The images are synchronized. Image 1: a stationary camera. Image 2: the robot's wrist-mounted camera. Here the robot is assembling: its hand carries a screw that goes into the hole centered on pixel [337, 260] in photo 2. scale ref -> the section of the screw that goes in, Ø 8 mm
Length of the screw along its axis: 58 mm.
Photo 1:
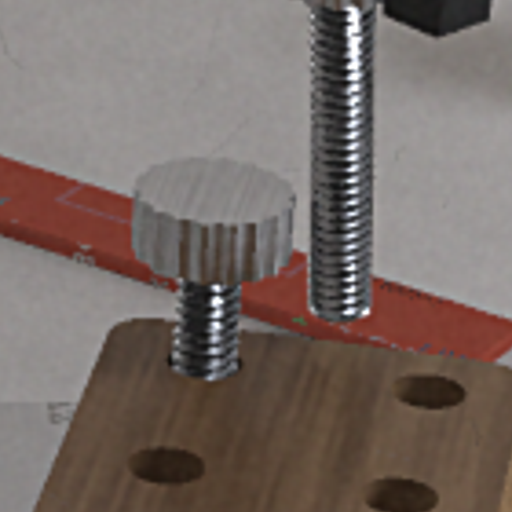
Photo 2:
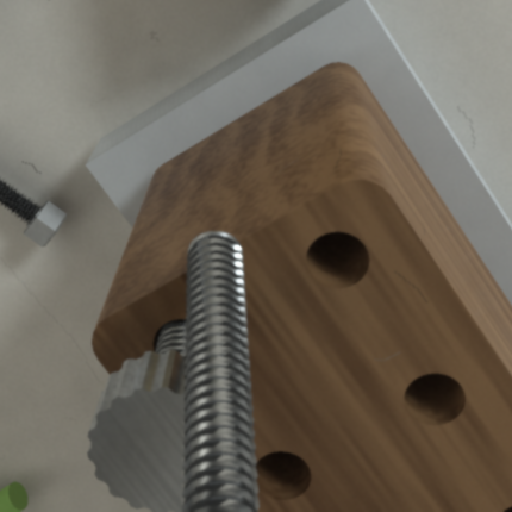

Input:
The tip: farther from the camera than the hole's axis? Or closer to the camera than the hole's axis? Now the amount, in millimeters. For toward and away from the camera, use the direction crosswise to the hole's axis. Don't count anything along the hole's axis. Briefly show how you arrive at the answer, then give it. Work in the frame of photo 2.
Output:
Photo 2: tip at (214, 251), hole at (337, 260)
Photo 1: tip at (339, 305), hole at (428, 391)
Let g be the gap along the axis, d the offset away from photo 2's camera, and s the offset to the right in photo 2
s ≈ -17.5 mm
In photo 2 it looks -2.5 mm out along the axis: 0.49 g + 0.87 d + 0.12 s = -2.5
In photo 1 it looks 9.5 mm out along the axis: 0.89 g - 0.35 d - 0.29 s = 9.5
Solving: g = 3.9 mm, d = -2.7 mm
Answer: 2.7 mm closer
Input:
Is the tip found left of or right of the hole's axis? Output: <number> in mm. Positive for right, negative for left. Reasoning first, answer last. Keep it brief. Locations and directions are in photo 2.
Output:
Tip at (214, 251), hole at (337, 260)
Gap along the axis ≈ 3.9 mm
Pushed straight in, it lands at (217, 238)
Its miss has a component of 121.0 px left
Scale that way ≈ 6.9 px/mm
Offset = 121.0 / 6.9 = 17.5 mm
Answer: -17.5
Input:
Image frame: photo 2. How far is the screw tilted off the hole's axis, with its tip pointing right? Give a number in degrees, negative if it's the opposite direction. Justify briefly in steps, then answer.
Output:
Tip at (214, 251)
30 mm back along its center line: (218, 428)
If it were straight, that would be at (191, 387)
The difference has a component of 27.1 px right
At about 9.14 px/mm, that's 27.1 / 9.14 = 3.0 mm
Its rear end leans asin(3.0 / 30) = 6° that way, so its tip points left
Answer: -6
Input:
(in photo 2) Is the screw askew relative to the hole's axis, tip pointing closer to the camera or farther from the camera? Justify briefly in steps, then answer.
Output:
Tip at (214, 251)
30 mm back along its center line: (218, 428)
If it were straight, that would be at (191, 387)
The difference has a component of 44.1 px farther from the camera
At about 7.8 px/mm, that's 44.1 / 7.8 = 5.7 mm
Its rear end leans asin(5.7 / 30) = 11° that way, so its tip points closer to the camera
Answer: Closer
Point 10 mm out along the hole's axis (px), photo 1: (434, 317)
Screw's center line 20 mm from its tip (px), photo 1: (341, 173)
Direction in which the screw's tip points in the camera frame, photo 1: [-0.05, 0.71, 0.70]
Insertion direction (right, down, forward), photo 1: [-0.10, 0.84, 0.54]
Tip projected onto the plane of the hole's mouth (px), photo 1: (337, 333)
